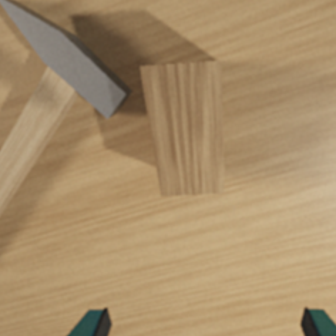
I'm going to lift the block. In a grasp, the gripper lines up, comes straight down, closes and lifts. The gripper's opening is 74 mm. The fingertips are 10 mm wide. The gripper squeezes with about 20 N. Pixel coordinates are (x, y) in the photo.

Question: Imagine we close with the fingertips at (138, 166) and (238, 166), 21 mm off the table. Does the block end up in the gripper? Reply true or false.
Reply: true
